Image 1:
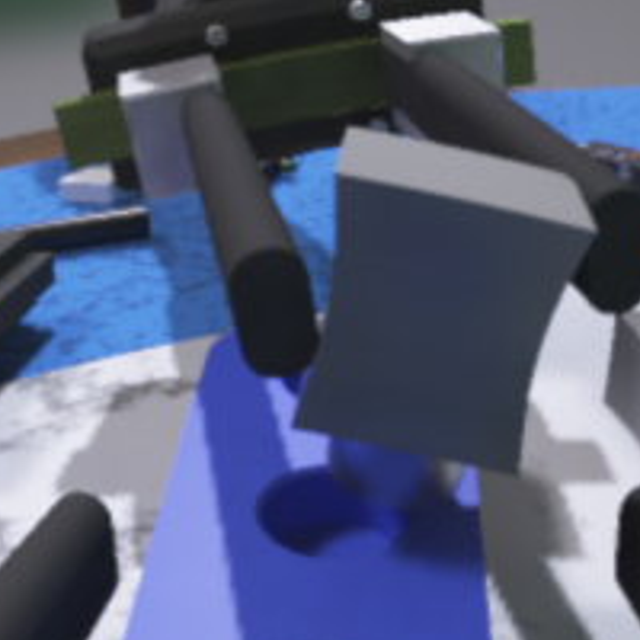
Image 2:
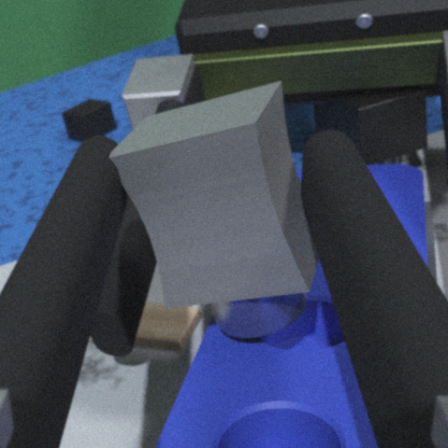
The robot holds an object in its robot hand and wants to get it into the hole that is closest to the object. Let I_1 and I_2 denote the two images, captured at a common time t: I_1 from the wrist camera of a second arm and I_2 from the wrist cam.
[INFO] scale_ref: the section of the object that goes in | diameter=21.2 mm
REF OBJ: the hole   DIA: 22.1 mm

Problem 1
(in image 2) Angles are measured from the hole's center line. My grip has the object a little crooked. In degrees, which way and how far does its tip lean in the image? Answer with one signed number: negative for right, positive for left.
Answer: -10°
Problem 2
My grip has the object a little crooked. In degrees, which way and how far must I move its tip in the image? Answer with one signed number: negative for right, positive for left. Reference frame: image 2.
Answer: 10°
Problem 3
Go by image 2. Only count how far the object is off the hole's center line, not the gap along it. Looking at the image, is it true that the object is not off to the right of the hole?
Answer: Yes
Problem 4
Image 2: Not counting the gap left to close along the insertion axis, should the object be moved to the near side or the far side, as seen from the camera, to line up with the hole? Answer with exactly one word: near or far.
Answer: far
